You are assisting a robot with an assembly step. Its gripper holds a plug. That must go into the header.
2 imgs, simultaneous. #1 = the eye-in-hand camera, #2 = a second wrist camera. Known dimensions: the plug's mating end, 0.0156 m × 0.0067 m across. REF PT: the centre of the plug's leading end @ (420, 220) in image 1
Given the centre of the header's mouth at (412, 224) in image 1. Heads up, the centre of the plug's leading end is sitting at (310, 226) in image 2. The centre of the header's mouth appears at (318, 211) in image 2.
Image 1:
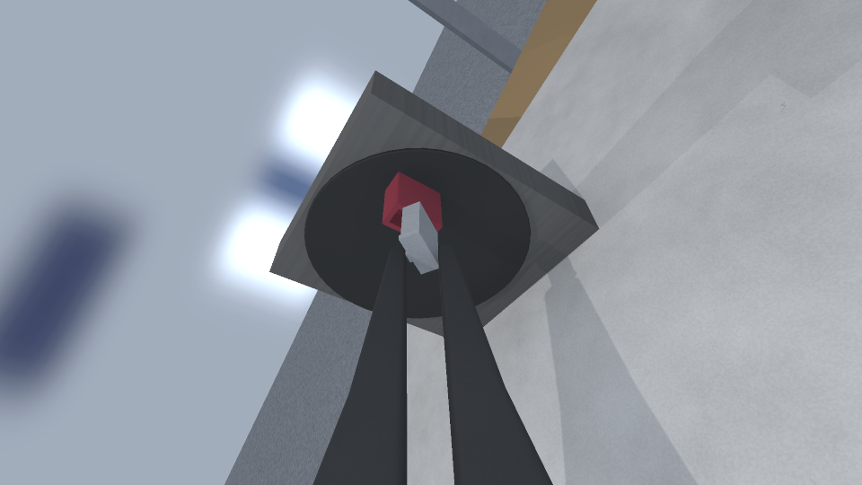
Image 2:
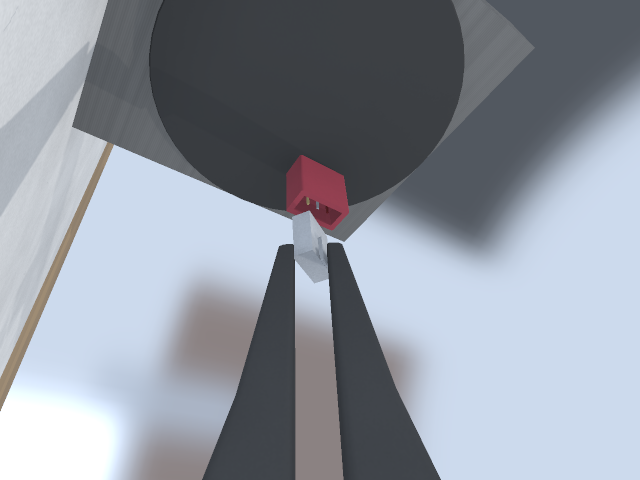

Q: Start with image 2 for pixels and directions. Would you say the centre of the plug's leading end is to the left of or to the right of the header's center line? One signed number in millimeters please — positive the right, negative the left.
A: -3.3
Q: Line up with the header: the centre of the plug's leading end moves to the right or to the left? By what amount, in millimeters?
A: right, 3.3 mm
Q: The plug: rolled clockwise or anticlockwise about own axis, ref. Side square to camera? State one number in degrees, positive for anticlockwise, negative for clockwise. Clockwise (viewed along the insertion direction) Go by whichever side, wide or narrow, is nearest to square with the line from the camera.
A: 22
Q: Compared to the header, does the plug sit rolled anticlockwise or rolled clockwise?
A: clockwise
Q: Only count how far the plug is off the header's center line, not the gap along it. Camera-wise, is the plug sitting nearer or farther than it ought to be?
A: farther
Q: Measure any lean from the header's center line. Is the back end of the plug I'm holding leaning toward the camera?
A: No.
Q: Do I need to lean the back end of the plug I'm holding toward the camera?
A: Yes.
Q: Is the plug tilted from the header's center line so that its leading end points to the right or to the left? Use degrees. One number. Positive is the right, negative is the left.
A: -1
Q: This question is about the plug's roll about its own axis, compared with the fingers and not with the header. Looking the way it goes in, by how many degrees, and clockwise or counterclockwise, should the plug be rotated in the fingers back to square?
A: It should be rotated 24° clockwise back to square.
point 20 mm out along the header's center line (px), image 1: (412, 261)
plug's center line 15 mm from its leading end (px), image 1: (420, 246)
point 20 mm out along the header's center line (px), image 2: (321, 252)
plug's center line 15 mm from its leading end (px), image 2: (312, 258)
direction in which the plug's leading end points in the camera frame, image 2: [-0.08, -0.75, 0.65]
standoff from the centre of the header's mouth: 3.0 mm
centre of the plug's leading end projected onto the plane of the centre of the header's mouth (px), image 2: (309, 220)
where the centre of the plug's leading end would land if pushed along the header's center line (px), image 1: (420, 215)
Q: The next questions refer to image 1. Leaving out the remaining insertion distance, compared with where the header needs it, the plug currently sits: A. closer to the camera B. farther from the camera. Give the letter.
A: A
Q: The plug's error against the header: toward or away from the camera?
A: Toward
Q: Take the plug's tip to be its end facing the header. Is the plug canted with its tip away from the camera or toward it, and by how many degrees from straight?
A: Tip away from the camera, 2°
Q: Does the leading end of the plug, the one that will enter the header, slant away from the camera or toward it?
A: away
